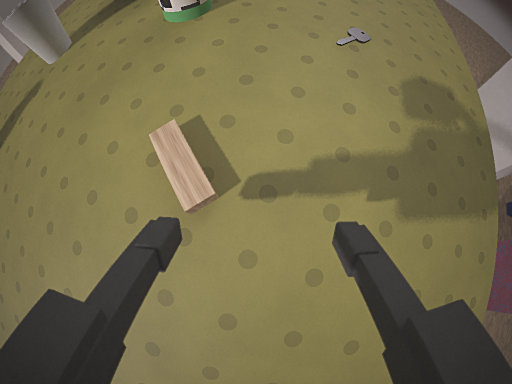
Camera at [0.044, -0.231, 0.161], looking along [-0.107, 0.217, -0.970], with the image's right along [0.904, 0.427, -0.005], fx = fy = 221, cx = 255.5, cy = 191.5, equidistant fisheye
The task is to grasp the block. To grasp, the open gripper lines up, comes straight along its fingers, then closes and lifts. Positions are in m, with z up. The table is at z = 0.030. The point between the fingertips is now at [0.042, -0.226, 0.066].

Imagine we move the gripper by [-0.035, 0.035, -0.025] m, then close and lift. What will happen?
A finger hits the block on the way in.

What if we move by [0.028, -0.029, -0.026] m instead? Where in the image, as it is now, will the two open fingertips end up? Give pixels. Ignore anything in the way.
[218, 301] and [339, 300]

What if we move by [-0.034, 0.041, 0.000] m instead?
[167, 129] and [299, 129]

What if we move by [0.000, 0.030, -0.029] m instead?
[221, 187] and [334, 190]

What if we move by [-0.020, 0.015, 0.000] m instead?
[161, 183] and [305, 186]

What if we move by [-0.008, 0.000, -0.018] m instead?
[180, 225] and [308, 229]
